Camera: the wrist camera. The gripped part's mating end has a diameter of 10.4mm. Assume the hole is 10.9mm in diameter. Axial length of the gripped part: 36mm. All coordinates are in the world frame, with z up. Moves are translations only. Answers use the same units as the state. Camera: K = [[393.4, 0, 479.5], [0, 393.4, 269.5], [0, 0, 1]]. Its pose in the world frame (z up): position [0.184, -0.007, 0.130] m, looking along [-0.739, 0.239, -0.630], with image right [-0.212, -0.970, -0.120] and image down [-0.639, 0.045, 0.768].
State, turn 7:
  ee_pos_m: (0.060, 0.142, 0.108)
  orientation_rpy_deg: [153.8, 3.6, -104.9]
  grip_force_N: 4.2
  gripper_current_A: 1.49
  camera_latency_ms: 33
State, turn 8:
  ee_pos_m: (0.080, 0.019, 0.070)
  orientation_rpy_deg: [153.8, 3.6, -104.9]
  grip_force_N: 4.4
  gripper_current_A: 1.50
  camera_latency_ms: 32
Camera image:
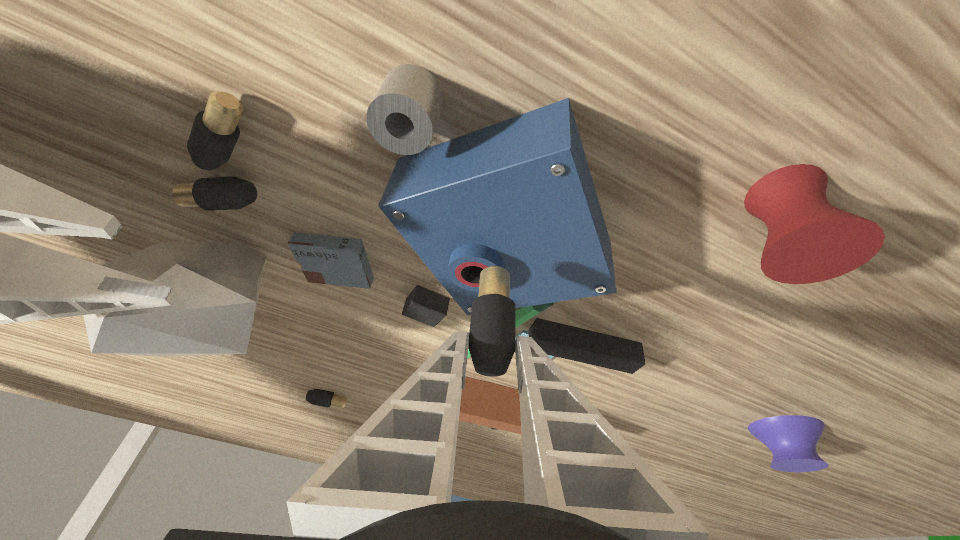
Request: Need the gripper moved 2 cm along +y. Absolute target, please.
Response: (0.080, 0.039, 0.070)
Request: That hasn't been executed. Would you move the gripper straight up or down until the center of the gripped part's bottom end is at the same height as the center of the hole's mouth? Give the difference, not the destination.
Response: (0.000, 0.000, -0.008)
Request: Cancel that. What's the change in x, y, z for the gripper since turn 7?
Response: (0.020, -0.123, -0.038)
